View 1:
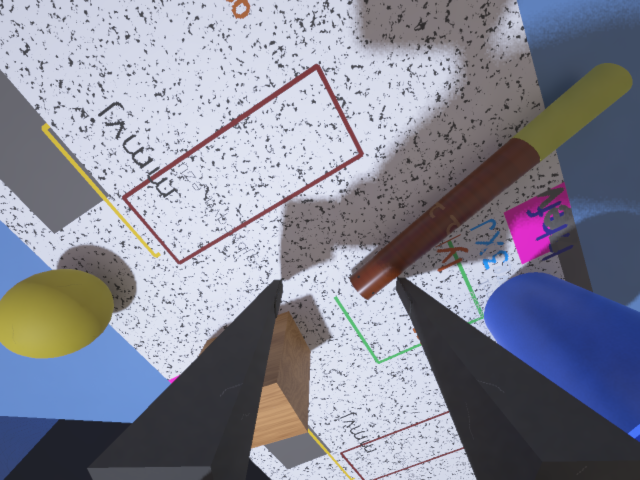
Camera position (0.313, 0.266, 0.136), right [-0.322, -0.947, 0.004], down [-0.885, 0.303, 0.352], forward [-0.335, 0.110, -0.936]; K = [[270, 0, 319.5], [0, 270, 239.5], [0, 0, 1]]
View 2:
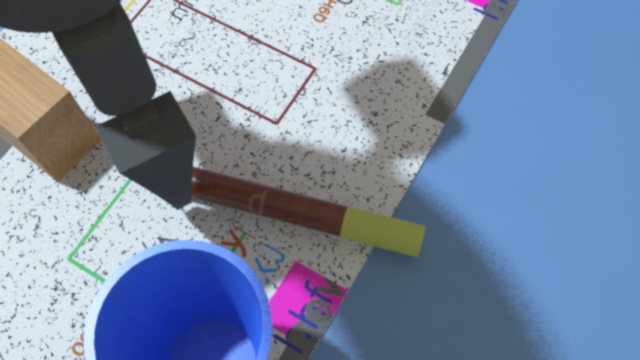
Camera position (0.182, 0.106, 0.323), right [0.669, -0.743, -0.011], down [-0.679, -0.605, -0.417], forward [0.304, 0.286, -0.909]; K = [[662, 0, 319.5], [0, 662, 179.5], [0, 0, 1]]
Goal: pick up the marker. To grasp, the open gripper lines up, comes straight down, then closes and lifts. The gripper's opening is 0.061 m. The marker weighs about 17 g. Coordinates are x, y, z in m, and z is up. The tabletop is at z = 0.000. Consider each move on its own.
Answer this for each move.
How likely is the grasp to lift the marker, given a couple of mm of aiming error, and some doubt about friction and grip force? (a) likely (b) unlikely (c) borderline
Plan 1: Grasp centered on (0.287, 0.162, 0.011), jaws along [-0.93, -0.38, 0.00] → c
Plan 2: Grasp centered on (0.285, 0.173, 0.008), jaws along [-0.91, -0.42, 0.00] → a
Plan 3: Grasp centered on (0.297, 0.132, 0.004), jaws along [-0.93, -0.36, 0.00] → b
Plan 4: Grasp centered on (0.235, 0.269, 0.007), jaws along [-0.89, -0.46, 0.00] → a
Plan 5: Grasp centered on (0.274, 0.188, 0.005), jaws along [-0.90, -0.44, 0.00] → a
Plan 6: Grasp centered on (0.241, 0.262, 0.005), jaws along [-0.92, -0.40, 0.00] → a
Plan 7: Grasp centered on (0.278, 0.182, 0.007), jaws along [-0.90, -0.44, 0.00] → a
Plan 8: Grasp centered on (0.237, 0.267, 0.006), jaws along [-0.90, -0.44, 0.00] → a
